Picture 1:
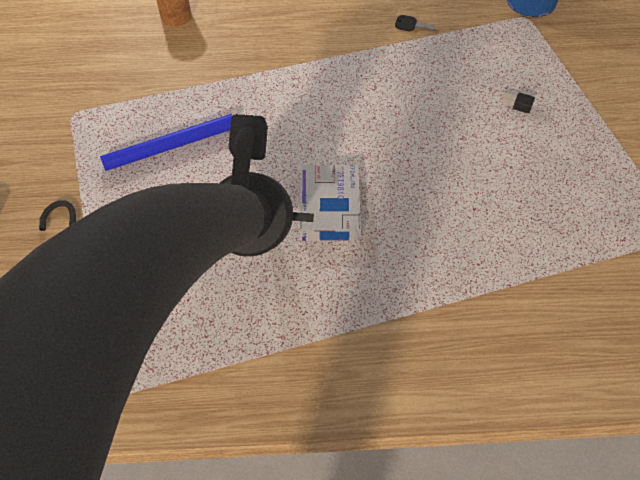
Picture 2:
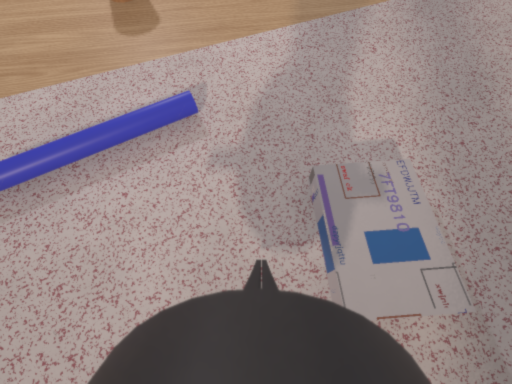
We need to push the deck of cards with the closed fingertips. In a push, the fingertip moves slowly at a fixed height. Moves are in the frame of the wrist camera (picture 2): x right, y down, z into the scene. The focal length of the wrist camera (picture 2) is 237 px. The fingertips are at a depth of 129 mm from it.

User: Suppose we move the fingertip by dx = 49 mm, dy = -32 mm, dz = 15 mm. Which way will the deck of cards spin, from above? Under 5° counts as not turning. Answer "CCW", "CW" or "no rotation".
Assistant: CW

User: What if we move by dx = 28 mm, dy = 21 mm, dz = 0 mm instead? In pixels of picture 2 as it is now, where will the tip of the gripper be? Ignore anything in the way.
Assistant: (313, 304)
